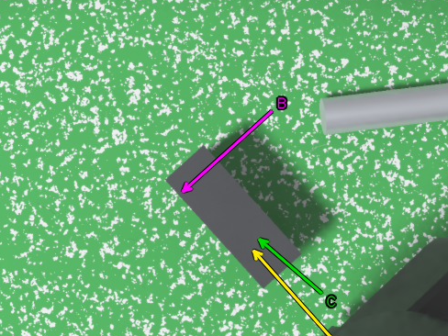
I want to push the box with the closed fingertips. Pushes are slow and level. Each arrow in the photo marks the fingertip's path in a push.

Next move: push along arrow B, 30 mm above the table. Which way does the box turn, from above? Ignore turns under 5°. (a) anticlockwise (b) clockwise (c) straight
a
